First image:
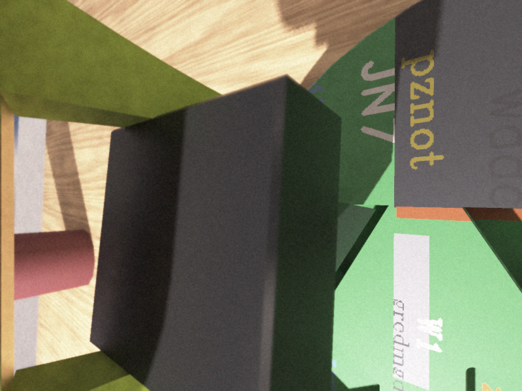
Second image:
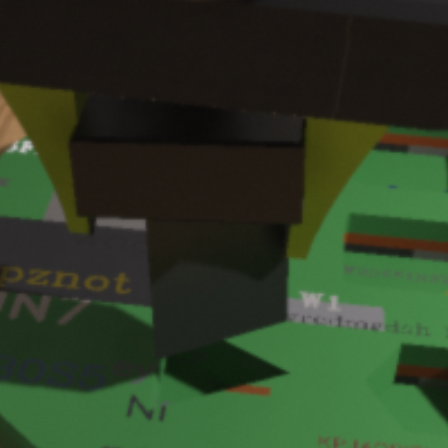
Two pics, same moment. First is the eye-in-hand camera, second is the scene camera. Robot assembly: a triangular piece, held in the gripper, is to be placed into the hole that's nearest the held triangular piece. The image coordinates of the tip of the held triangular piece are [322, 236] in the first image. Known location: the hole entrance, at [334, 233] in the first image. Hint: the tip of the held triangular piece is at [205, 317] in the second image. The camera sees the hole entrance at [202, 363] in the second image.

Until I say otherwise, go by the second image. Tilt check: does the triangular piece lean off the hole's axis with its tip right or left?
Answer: right
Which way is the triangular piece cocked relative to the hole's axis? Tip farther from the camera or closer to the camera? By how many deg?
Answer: closer, 1°
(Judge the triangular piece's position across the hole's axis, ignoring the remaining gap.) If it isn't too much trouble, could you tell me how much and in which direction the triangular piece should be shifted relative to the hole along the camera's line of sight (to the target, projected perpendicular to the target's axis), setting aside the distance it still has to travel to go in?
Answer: 1.8 mm toward the camera
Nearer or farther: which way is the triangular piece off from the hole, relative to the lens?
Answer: Farther
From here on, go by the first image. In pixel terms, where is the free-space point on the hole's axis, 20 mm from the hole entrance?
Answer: [312, 238]
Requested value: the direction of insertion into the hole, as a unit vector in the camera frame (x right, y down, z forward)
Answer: [0.62, 0.02, 0.79]
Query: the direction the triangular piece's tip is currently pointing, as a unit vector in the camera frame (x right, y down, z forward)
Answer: [0.61, 0.10, 0.79]
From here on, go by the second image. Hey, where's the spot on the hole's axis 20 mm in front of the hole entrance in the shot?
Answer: [206, 308]
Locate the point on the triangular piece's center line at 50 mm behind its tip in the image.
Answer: [200, 158]
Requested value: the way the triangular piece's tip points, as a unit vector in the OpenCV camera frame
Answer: [0.04, 0.75, 0.66]
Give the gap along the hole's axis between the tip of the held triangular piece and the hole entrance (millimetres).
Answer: 15.4 mm
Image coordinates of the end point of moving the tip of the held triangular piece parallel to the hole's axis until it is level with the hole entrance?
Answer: [202, 359]
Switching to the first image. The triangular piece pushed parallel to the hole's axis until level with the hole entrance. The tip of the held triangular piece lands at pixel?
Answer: [338, 233]
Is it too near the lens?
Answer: Yes
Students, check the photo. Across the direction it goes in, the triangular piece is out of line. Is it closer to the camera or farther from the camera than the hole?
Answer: Closer
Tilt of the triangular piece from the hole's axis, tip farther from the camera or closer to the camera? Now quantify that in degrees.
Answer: farther, 1°
